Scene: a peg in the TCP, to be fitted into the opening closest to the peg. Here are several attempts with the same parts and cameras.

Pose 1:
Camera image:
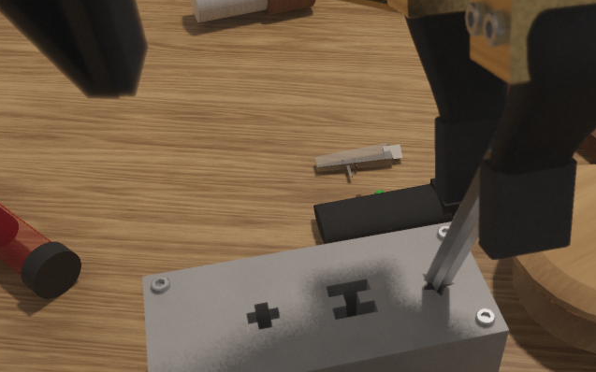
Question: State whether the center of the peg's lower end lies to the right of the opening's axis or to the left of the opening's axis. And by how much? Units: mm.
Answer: 0.0 mm
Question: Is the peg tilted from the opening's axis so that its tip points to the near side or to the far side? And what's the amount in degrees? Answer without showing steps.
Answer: far side, 20 degrees
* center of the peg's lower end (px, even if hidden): [436, 278]

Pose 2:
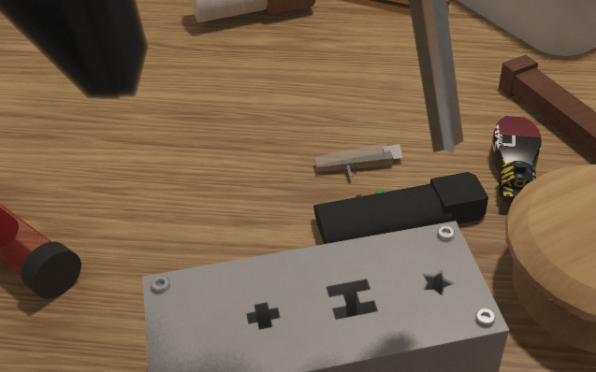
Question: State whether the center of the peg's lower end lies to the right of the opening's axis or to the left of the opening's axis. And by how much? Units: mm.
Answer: left, 2.0 mm
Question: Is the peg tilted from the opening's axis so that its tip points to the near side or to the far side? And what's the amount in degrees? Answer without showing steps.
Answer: far side, 2 degrees
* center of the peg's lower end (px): [446, 145]

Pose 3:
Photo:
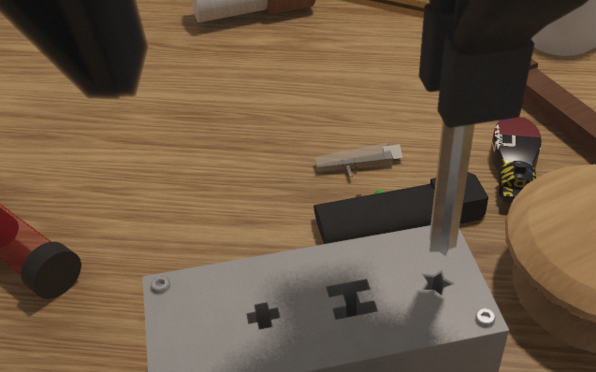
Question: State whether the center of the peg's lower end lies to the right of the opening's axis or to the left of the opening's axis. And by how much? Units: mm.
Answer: 0.0 mm
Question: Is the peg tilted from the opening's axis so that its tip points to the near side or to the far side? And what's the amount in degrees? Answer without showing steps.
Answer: 0 degrees
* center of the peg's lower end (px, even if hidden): [441, 247]

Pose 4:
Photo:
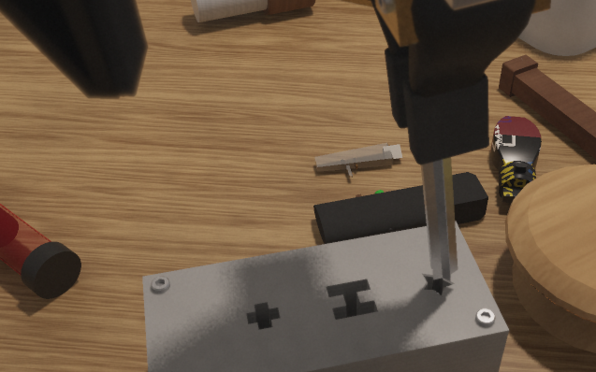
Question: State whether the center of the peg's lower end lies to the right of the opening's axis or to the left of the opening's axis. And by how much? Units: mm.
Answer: right, 1.8 mm
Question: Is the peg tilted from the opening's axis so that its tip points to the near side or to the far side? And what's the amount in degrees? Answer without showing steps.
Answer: 0 degrees
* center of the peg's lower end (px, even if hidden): [443, 272]
